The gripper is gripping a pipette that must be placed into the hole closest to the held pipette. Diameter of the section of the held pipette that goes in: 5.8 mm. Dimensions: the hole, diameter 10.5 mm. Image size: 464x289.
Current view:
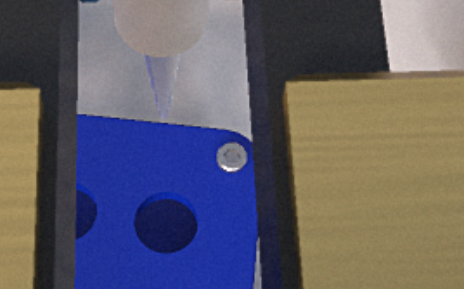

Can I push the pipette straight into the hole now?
Yes. It's lined up and straight, so push it straight in.

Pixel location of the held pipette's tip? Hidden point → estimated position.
(163, 115)

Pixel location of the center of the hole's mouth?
(166, 222)

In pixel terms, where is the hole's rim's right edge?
(198, 221)

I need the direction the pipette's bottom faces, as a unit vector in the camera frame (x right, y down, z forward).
[0.00, 0.49, 0.87]

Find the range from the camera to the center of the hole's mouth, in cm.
19.1 cm

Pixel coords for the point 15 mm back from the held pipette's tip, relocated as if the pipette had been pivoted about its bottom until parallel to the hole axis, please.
(162, 63)

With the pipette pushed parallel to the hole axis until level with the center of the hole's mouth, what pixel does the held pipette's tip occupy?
(166, 226)
